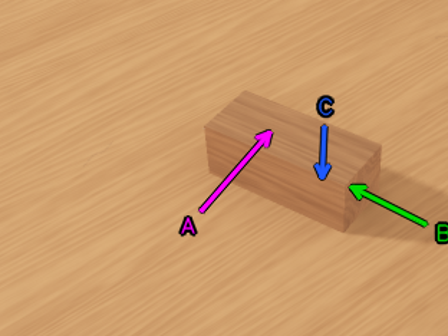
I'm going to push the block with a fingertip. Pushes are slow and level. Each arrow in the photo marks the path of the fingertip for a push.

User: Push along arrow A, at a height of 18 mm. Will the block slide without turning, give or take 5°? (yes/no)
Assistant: no
